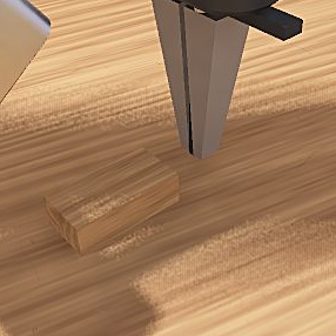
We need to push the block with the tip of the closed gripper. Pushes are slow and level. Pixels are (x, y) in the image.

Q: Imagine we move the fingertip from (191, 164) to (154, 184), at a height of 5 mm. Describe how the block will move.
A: It slides along with almost no turn.
